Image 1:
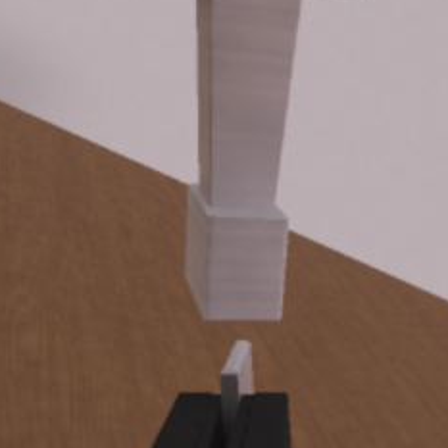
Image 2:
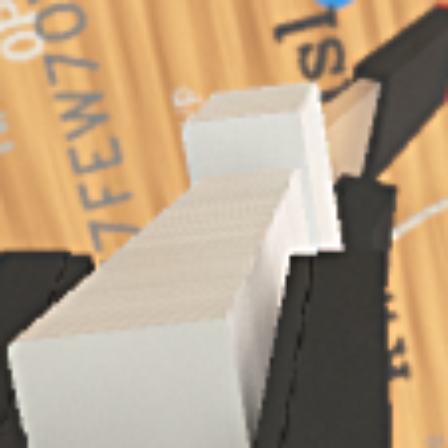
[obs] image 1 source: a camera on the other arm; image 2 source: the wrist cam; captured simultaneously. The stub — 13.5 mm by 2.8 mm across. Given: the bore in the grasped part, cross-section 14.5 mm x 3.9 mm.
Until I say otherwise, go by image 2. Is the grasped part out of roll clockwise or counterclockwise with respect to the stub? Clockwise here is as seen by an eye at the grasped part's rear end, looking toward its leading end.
counterclockwise
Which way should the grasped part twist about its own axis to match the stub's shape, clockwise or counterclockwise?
clockwise
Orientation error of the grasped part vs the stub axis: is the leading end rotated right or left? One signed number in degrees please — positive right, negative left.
-7
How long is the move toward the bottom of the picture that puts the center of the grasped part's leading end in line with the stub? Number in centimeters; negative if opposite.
+0.18
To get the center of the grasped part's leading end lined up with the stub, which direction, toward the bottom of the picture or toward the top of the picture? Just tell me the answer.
down
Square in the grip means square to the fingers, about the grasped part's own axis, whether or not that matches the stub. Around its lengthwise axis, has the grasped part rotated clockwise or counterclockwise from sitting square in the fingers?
counterclockwise
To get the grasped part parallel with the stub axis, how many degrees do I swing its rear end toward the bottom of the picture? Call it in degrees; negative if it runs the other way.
-1
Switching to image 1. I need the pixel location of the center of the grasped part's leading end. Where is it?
(230, 297)
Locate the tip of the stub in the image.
(235, 353)
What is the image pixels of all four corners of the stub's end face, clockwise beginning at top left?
(237, 340), (245, 340), (233, 368), (224, 368)
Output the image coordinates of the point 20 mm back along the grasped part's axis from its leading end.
(237, 173)
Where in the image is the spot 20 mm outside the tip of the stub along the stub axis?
(226, 233)
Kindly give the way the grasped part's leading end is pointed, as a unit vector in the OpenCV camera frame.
[-0.12, 0.93, 0.36]
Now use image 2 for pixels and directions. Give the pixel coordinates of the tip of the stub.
(299, 185)
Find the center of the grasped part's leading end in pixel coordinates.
(278, 187)
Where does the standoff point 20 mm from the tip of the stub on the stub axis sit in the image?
(253, 227)
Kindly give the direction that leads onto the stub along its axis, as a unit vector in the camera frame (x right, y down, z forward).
[0.13, -0.22, 0.97]
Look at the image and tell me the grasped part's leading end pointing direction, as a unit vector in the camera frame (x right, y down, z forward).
[0.01, -0.25, 0.97]
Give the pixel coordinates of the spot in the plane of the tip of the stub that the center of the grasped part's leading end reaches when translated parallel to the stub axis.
(298, 169)
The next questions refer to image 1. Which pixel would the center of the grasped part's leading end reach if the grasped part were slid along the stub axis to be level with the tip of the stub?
(234, 349)
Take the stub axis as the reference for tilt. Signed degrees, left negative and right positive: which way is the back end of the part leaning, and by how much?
+7°
